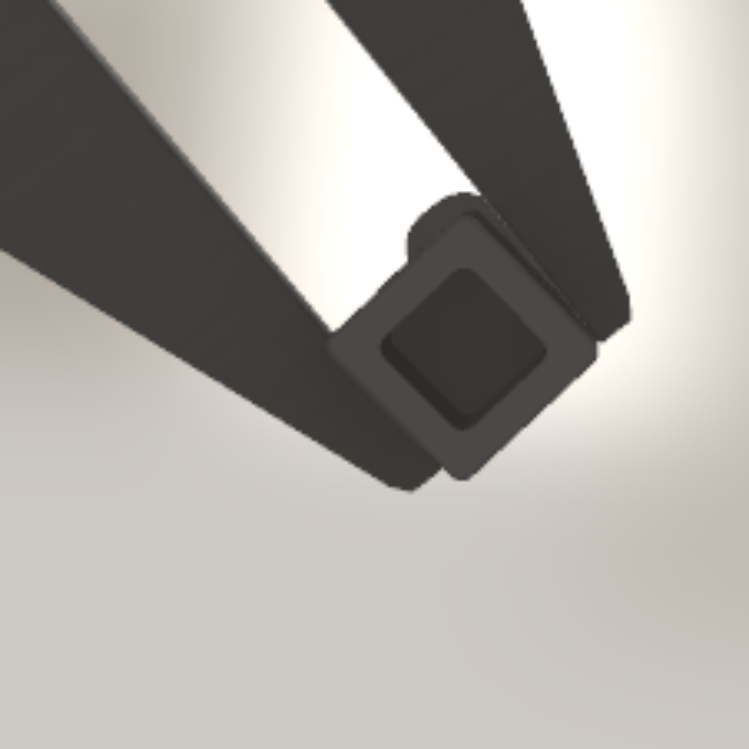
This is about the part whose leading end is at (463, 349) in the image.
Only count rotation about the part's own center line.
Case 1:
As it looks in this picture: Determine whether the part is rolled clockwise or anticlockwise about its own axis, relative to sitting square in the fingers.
Anticlockwise
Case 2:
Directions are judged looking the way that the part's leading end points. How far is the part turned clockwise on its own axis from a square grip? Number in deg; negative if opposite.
5
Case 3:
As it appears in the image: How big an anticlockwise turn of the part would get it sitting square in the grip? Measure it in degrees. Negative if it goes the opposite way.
-5
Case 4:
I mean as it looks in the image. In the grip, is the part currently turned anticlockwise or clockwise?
Anticlockwise
